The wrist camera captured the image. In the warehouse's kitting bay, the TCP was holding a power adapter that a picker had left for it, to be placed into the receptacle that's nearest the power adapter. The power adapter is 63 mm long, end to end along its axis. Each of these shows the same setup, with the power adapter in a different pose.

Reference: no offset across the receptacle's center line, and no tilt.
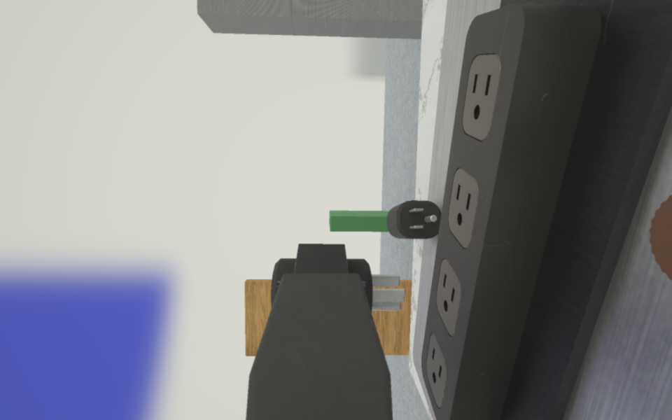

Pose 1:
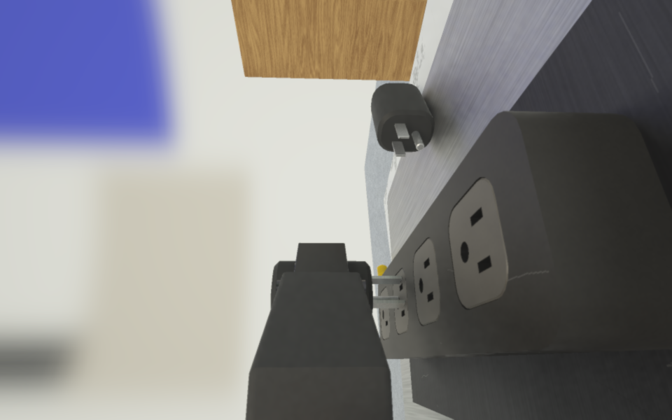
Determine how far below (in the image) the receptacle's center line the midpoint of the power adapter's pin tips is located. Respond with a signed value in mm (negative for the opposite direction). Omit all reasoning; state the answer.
-2.7

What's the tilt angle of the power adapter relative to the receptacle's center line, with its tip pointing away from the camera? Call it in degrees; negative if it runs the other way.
0

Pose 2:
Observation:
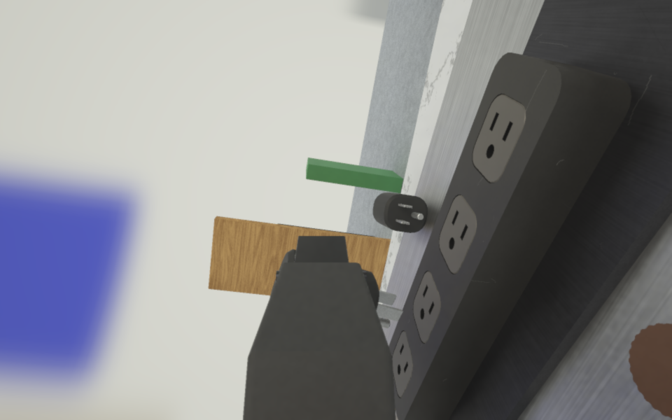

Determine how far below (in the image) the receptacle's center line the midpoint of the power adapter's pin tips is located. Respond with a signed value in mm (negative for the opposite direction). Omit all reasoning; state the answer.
6.6

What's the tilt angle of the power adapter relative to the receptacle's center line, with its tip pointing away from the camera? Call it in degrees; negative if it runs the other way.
9

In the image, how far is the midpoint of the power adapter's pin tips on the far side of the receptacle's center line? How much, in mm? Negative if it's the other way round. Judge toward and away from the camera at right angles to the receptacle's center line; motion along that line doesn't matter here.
-3.3

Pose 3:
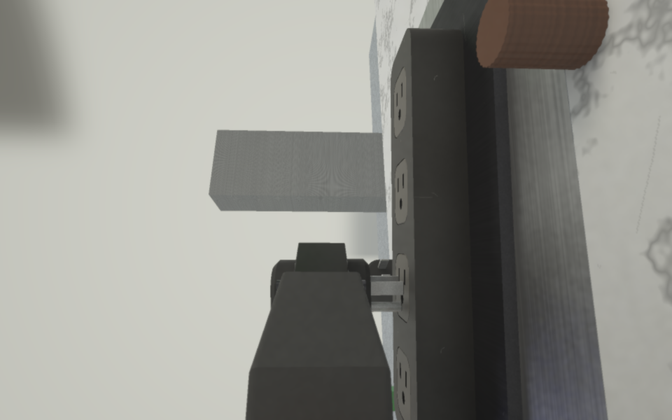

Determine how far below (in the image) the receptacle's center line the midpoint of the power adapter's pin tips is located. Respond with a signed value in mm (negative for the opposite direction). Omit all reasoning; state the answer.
4.3

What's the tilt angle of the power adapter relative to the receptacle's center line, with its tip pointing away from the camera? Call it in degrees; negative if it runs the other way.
-2

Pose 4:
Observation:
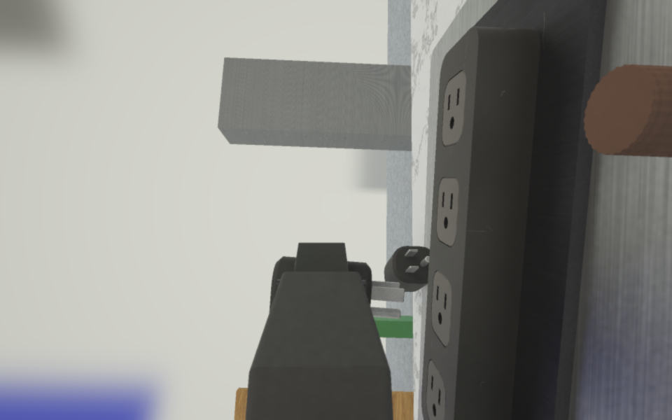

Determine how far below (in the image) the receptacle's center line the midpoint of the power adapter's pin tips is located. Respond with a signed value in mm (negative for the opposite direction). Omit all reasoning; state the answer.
-1.7

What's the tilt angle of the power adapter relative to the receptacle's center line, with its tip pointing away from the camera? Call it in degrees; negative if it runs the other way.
-1

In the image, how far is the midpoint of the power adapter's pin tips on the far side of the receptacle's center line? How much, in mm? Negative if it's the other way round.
-0.7

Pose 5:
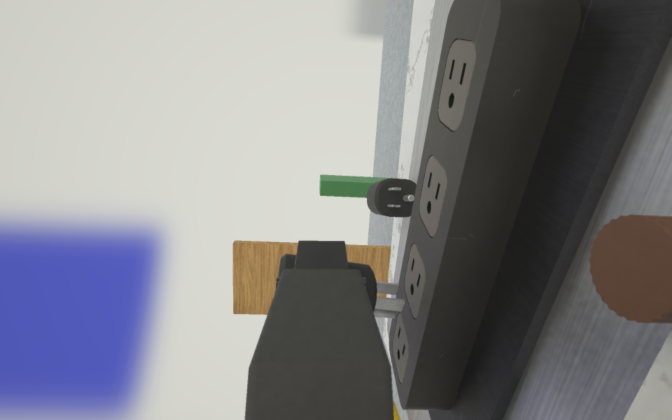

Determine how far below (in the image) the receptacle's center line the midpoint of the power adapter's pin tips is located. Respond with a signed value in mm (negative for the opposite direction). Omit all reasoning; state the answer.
12.7

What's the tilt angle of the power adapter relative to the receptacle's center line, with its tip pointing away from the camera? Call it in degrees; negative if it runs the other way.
6

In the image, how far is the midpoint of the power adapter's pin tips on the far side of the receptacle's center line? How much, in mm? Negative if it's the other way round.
3.9

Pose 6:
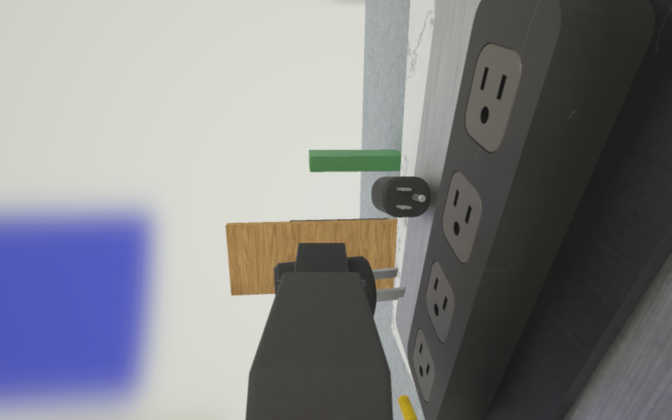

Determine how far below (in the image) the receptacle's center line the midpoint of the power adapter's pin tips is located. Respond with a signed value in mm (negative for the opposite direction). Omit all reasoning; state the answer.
-7.1

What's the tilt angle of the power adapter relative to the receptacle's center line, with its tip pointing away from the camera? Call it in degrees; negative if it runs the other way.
4

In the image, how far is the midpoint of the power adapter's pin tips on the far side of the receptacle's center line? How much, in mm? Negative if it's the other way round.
13.8

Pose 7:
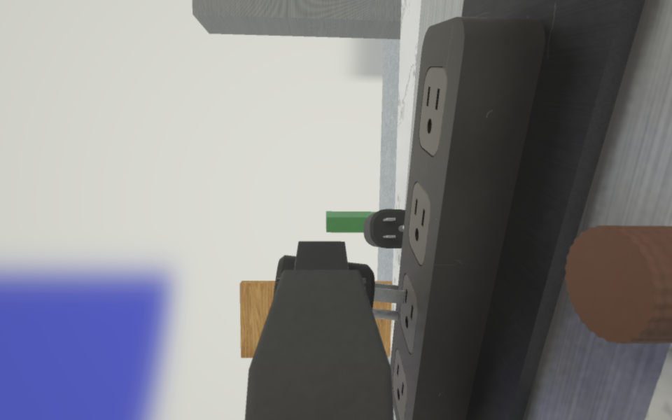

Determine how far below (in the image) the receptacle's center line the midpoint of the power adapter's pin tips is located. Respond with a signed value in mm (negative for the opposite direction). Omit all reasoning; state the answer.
-4.0

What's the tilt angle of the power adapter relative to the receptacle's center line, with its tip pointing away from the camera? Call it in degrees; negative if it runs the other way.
4

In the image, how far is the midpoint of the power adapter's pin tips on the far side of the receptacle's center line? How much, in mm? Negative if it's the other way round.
5.1
